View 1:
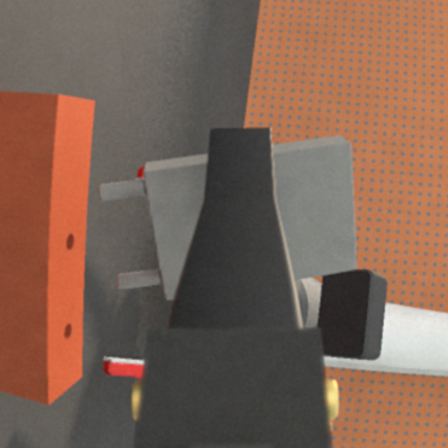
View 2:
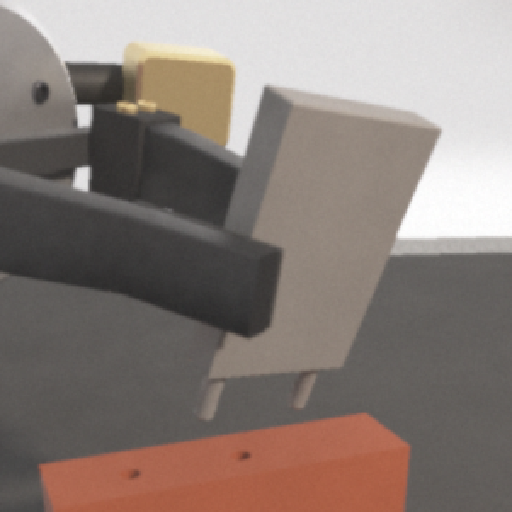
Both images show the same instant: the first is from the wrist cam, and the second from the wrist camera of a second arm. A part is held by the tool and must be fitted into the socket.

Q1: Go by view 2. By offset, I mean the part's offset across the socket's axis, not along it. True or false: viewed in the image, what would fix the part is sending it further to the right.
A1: False

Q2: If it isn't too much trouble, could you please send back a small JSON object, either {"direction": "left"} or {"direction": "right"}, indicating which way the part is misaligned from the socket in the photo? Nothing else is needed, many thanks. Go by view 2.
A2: {"direction": "right"}

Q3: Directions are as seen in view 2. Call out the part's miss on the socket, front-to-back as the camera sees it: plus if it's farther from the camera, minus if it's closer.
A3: +4.2 mm

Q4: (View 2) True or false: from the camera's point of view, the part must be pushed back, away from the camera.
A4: False

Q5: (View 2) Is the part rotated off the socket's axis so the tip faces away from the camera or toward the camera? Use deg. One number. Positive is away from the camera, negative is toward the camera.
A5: 11

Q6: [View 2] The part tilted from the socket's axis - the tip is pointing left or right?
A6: left

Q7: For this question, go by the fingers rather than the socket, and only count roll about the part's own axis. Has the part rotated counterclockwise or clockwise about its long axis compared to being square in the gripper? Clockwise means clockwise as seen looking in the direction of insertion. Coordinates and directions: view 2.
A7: clockwise

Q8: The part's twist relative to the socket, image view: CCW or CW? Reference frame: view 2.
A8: CCW

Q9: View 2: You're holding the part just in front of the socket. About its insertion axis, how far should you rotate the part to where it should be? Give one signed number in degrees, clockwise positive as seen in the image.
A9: +14°
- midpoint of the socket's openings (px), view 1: (68, 287)
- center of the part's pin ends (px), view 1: (108, 239)
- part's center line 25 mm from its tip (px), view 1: (201, 226)
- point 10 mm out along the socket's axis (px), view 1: (101, 294)
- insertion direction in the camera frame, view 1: [-0.98, -0.08, 0.17]
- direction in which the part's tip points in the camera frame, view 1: [-0.99, 0.14, -0.10]
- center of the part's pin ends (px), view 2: (250, 410)
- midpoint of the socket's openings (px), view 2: (186, 464)
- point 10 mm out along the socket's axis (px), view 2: (184, 423)
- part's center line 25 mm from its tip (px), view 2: (286, 311)
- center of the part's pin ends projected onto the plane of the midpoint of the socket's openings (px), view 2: (251, 454)
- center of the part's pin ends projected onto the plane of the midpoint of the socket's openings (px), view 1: (71, 233)
